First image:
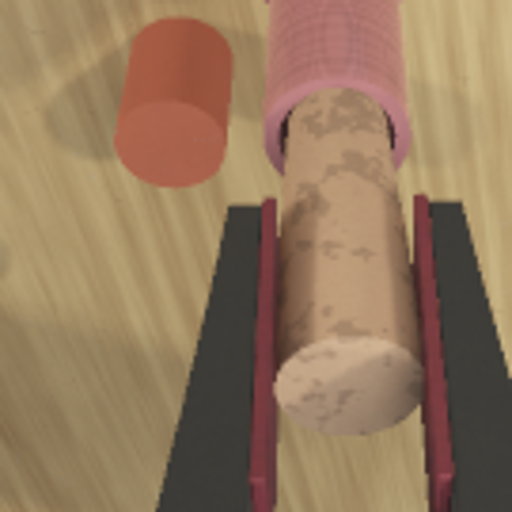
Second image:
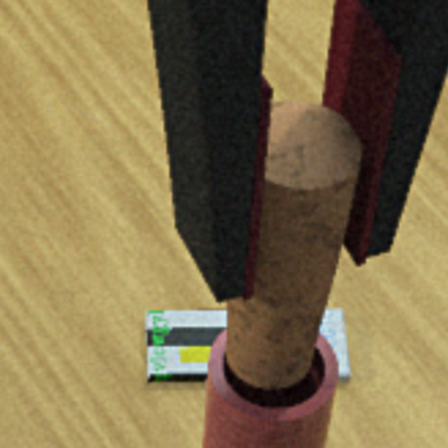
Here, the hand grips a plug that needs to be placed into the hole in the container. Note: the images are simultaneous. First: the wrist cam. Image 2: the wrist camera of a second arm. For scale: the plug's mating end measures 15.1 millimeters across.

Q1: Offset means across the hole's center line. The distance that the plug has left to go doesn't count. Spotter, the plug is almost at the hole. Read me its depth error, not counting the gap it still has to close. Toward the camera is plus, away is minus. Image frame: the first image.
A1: +2.1 mm
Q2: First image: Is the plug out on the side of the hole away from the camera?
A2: No
